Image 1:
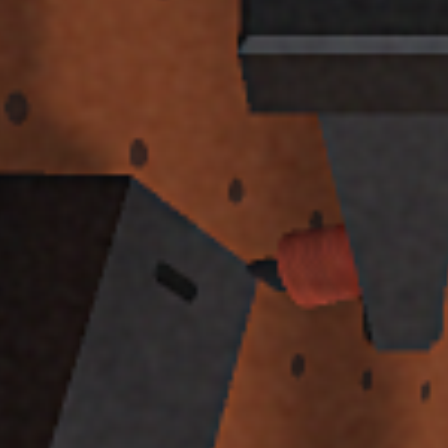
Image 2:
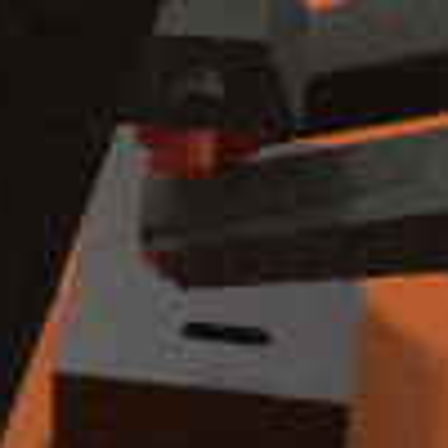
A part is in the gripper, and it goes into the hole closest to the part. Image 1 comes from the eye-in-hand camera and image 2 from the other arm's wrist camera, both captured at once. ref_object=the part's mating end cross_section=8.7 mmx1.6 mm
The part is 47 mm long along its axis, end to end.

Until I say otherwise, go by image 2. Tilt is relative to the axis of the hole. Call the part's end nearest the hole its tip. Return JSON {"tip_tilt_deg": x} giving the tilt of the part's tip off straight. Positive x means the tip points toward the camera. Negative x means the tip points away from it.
{"tip_tilt_deg": -13}
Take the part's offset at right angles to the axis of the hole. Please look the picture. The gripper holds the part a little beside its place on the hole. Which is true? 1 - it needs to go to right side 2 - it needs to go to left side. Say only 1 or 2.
1
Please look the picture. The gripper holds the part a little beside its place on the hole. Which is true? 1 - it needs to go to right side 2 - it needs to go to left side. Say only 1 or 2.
1
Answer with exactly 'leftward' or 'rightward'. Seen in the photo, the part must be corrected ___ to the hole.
rightward
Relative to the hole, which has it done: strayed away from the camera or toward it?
toward
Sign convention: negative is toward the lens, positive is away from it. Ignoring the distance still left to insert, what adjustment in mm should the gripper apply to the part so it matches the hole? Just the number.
2.6
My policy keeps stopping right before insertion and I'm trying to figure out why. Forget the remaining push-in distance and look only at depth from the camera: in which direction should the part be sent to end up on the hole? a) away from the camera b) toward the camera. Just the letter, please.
a
